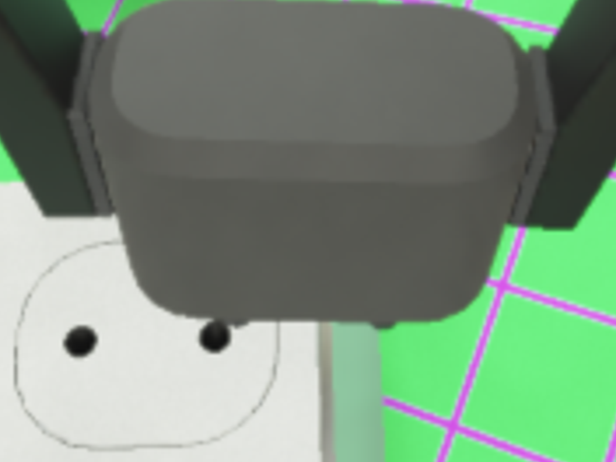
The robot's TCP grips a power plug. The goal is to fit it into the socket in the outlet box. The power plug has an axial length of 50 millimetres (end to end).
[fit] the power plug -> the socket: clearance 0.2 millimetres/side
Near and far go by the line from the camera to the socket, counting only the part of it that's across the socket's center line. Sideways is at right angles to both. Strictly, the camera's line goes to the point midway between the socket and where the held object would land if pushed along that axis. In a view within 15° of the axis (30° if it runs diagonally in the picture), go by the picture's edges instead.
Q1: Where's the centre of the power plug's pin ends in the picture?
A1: (310, 316)

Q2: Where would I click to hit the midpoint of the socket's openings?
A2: (147, 339)

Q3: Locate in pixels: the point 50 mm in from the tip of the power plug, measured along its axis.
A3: (317, 67)

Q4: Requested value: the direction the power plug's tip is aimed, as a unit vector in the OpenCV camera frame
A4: [-0.06, 0.59, 0.80]

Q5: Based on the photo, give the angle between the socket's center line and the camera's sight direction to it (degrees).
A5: 17 degrees

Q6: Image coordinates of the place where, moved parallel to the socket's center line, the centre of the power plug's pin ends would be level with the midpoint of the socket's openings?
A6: (312, 339)

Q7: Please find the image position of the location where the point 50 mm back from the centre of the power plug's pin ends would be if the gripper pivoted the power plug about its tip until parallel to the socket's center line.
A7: (293, 163)

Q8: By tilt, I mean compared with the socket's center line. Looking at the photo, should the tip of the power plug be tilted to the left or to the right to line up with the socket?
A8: To the right.

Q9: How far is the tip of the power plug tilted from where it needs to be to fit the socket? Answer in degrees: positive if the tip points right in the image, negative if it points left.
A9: -7°

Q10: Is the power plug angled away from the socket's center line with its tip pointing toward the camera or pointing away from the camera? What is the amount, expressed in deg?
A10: Toward, 10 degrees

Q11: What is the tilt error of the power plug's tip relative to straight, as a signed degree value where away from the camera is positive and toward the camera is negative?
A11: -10°

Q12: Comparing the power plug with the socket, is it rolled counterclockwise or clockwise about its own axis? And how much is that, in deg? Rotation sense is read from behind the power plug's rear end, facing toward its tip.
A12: Clockwise, 2 degrees

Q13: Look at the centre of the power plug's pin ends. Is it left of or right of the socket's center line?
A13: Right

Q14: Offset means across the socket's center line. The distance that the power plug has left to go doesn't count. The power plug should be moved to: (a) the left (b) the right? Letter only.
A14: a

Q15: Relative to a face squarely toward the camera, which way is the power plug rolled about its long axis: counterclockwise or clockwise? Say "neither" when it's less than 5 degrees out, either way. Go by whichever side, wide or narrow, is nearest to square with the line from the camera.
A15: neither
